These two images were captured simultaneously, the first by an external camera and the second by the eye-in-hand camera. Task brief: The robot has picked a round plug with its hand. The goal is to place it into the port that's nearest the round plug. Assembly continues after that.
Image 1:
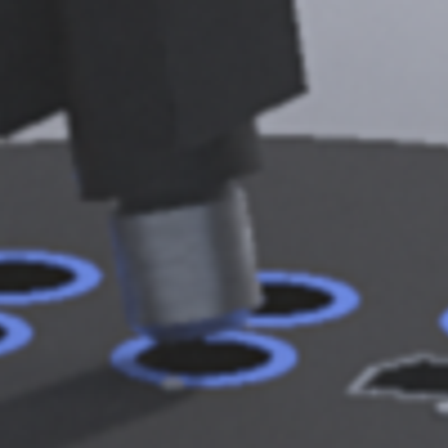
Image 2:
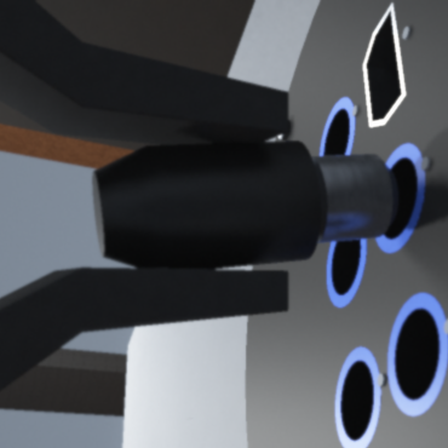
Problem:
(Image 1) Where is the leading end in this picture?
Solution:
[197, 333]
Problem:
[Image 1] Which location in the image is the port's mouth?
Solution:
[203, 357]
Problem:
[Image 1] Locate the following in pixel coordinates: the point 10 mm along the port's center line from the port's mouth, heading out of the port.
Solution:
[202, 253]
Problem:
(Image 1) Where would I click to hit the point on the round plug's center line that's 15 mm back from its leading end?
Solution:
[170, 173]
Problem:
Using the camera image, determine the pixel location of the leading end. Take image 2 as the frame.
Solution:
[385, 195]
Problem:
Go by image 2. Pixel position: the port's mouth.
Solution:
[397, 198]
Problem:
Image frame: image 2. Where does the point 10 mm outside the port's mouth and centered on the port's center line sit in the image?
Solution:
[339, 186]
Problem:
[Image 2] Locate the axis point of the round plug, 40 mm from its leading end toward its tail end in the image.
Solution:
[116, 213]
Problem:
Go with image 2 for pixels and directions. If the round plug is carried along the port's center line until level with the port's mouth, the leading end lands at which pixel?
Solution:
[399, 198]
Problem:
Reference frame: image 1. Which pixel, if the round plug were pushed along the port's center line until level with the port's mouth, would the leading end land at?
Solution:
[197, 359]
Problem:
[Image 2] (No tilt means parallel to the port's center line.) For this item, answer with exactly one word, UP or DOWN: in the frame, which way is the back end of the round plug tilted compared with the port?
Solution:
DOWN
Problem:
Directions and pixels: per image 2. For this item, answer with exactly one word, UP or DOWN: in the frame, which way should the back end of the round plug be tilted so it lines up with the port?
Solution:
UP
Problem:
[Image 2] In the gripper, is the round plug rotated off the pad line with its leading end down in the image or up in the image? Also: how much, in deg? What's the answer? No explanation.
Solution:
up, 6°
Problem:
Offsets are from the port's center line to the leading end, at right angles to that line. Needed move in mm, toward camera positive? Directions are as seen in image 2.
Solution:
-1 mm
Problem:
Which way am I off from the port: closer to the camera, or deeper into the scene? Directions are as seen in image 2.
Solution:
Closer to the camera.
